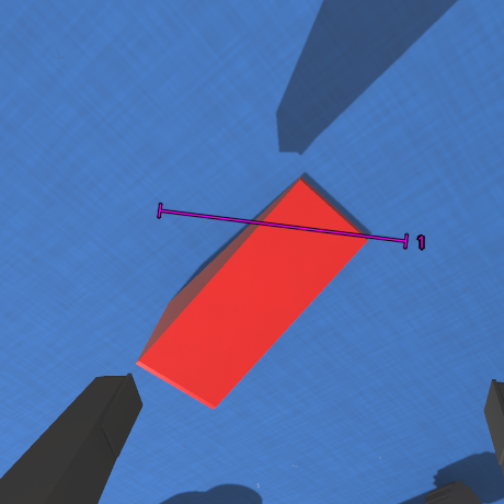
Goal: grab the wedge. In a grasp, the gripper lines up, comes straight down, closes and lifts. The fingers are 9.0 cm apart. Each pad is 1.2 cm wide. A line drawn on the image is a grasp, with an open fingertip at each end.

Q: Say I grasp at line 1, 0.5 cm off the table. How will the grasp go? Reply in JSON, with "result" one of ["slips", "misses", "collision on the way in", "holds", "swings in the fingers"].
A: {"result": "slips"}
